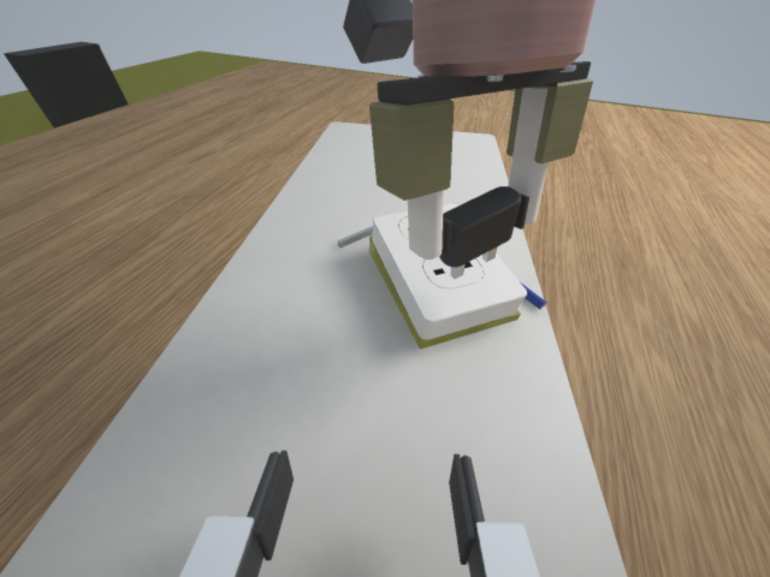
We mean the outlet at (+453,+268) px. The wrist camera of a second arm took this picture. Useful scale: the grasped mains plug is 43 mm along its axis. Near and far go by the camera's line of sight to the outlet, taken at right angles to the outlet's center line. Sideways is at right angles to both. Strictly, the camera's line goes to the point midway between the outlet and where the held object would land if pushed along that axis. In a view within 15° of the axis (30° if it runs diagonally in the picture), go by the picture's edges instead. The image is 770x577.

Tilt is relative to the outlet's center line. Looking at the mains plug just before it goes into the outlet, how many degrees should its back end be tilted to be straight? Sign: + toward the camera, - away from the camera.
-7°

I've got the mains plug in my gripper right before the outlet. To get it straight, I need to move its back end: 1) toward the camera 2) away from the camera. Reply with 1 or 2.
2

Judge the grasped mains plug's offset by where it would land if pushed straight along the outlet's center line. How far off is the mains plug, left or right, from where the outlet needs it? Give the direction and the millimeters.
11.3 mm right

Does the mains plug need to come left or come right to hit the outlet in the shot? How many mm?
Left, 11.3 mm

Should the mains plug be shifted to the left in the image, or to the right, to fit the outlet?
It should be shifted to the left.

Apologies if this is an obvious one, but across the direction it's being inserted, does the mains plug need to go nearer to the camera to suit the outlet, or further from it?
further

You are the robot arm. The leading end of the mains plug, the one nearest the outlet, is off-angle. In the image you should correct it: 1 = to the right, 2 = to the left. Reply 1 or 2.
2

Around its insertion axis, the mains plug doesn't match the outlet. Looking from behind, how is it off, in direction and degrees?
Counter-clockwise by 8°
